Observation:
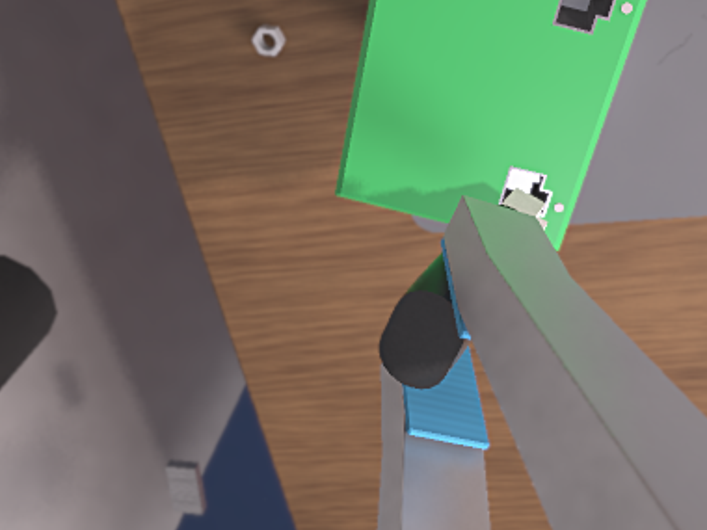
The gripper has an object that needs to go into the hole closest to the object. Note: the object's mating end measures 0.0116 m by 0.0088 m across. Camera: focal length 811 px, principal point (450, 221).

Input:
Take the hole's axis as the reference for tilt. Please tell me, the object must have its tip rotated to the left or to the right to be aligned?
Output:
To the left.
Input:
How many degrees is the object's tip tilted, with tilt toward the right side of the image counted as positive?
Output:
15.6°
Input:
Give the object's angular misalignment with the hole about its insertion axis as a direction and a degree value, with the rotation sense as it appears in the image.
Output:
clockwise 9.6 deg
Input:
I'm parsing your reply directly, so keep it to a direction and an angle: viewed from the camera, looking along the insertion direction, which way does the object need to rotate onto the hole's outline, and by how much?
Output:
counterclockwise 9.6°
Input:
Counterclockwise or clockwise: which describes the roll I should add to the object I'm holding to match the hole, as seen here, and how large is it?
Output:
Counterclockwise, 9.6°.
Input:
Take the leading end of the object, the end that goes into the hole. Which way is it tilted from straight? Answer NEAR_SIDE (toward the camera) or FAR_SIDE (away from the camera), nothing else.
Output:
FAR_SIDE
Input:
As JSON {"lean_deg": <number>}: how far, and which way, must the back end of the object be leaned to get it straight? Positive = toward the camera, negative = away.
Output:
{"lean_deg": -5.9}
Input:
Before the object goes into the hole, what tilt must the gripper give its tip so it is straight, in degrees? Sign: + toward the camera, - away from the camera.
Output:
+5.9°
